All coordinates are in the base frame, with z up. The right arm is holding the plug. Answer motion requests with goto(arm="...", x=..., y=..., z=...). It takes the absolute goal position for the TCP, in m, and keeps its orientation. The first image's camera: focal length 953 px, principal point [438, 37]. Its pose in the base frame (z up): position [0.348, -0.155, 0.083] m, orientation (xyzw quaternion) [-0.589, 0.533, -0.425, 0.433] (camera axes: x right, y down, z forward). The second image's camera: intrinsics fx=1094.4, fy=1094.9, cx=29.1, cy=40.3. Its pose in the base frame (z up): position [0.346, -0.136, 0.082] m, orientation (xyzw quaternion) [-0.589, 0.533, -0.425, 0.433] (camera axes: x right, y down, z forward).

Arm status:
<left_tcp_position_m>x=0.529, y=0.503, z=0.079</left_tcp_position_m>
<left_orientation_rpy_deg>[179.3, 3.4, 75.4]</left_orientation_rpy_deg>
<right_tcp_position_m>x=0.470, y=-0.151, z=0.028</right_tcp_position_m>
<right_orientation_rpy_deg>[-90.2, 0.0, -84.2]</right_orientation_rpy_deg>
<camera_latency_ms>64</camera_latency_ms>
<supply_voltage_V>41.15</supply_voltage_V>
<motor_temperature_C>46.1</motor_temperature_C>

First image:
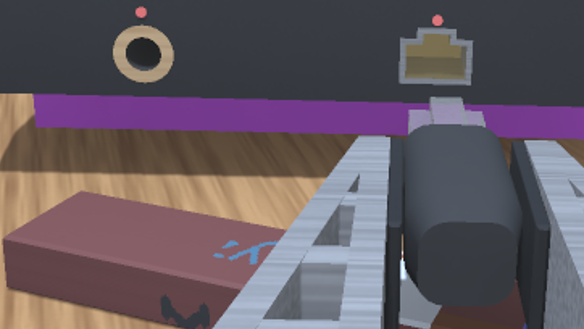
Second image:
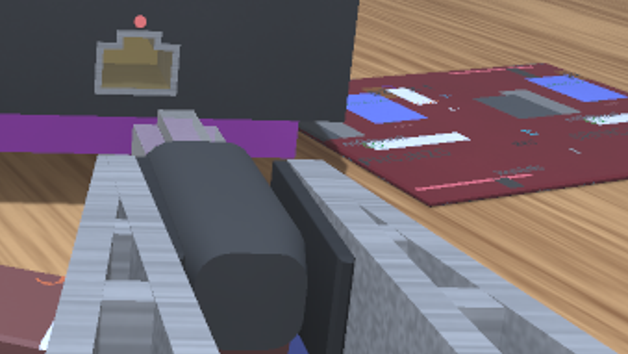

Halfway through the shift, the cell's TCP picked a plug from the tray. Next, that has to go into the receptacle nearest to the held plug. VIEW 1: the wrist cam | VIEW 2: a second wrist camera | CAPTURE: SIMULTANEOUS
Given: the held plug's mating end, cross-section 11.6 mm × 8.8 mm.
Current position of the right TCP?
x=0.470, y=-0.151, z=0.028
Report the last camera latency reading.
64 ms
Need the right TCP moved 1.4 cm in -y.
goto(arm="right", x=0.470, y=-0.165, z=0.028)
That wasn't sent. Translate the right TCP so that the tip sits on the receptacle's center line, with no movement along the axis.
goto(arm="right", x=0.470, y=-0.151, z=0.028)
